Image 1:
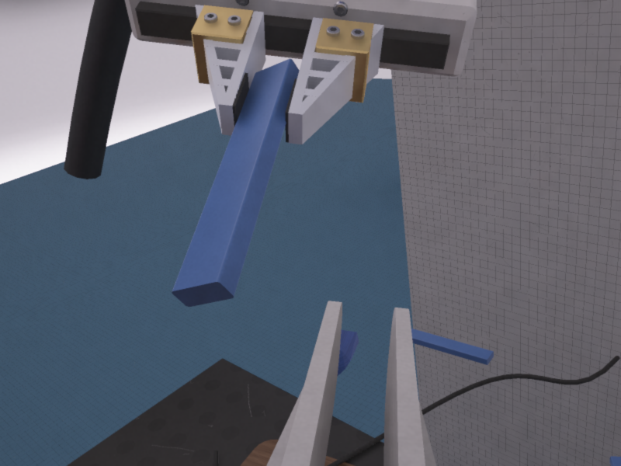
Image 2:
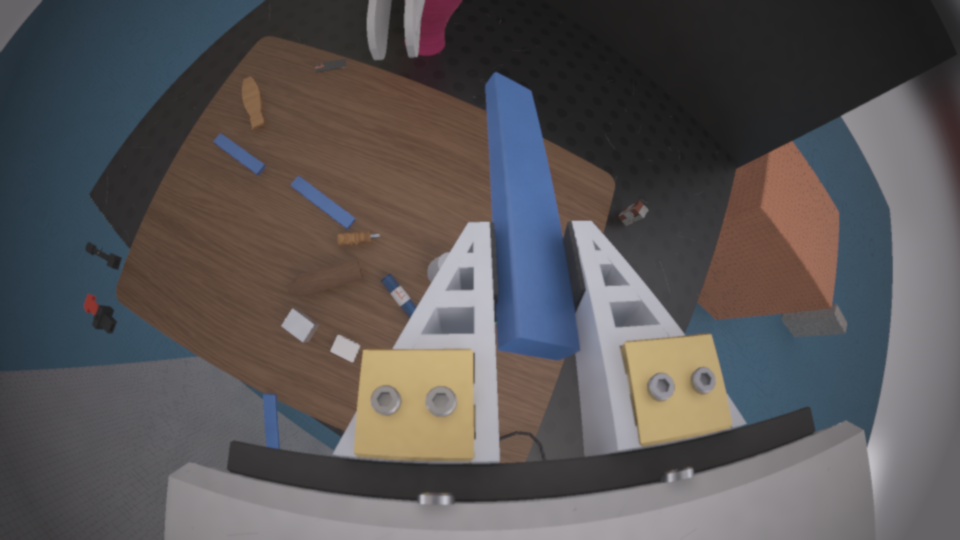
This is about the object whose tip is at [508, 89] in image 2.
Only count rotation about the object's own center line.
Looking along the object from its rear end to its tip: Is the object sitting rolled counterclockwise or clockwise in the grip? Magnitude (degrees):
31.2° clockwise
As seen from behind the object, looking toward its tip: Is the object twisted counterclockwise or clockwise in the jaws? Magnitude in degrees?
31.2° clockwise
